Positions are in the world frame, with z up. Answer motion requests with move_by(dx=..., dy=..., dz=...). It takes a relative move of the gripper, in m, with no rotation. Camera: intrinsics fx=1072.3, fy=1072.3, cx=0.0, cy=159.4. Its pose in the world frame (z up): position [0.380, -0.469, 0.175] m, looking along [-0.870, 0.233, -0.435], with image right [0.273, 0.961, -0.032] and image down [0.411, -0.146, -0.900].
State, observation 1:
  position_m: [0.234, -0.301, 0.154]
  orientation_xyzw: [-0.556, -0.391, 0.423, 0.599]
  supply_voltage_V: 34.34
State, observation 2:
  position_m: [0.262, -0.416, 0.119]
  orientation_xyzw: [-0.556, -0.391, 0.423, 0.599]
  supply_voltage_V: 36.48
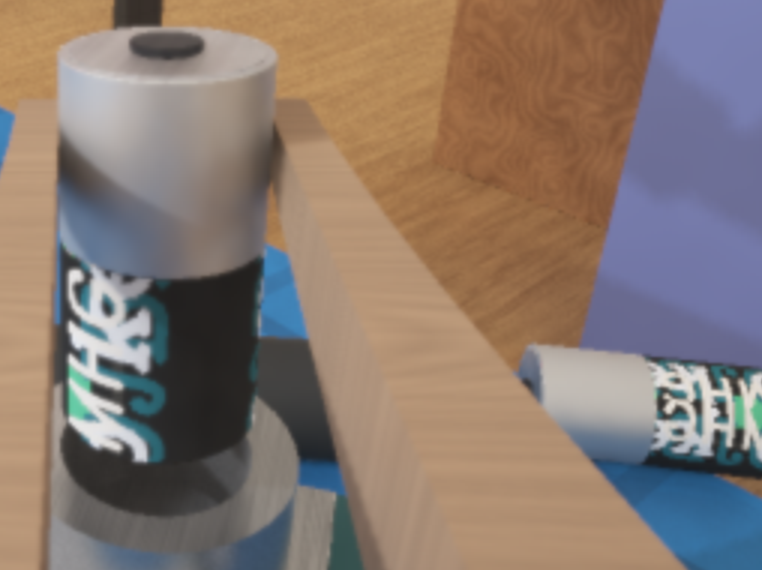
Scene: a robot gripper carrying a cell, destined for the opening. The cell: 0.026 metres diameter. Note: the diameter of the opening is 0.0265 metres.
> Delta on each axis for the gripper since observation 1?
[0.028, -0.115, -0.035]

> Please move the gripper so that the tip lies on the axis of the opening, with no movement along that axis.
move_by(dx=0.000, dy=0.000, dz=0.000)

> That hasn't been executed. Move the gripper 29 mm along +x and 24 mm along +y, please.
move_by(dx=0.029, dy=0.024, dz=0.000)
